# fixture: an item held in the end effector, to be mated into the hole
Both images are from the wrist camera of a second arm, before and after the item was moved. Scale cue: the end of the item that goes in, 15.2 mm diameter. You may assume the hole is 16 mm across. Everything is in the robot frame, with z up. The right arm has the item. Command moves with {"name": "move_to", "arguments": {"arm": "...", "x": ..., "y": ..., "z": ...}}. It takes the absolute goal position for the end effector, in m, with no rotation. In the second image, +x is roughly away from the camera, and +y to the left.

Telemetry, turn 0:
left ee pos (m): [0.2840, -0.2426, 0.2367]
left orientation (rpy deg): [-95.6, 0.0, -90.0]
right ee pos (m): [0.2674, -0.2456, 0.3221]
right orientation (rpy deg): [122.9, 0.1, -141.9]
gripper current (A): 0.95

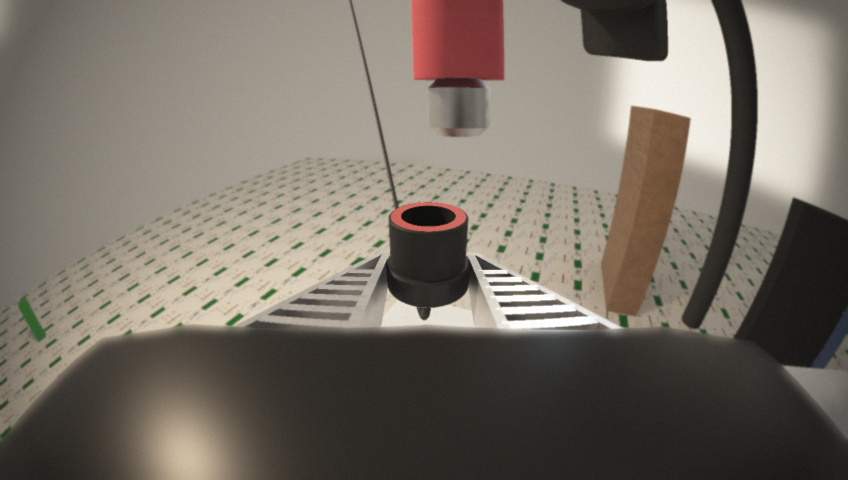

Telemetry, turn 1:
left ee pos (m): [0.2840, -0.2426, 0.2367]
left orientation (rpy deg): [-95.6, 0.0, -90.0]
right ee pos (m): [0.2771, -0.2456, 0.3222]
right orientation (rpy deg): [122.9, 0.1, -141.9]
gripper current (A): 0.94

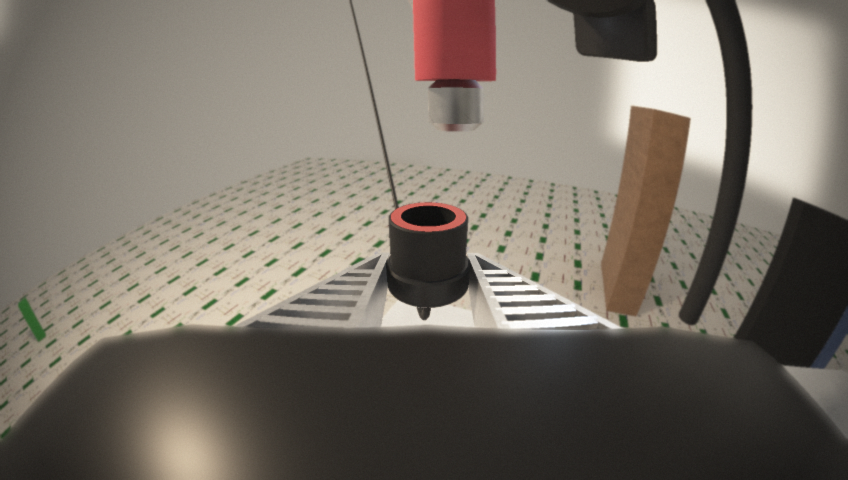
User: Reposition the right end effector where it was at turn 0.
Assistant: {"name": "move_to", "arguments": {"arm": "right", "x": 0.2674, "y": -0.2456, "z": 0.3221}}

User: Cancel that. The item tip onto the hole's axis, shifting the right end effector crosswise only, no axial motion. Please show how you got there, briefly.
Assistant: Now at [0.2771, -0.2456, 0.3222]
Move by [-0.0045, 0.0076, 0.0000]
x: 0.2771 - 0.0045 = 0.2726
y: -0.2456 + 0.0076 = -0.2380
z: 0.3222 + 0.0000 = 0.3222
=> {"name": "move_to", "arguments": {"arm": "right", "x": 0.2726, "y": -0.2380, "z": 0.3222}}

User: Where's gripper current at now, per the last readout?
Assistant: 0.94 A
